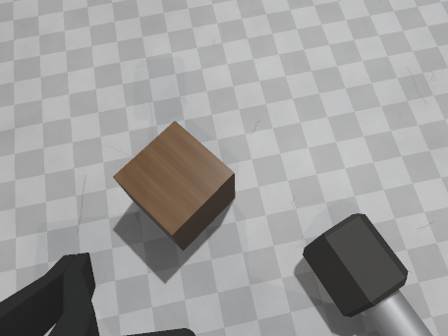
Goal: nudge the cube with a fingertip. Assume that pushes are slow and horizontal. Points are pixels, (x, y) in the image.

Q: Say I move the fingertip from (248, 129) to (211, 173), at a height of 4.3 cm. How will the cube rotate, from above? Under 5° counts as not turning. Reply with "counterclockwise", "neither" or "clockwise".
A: clockwise
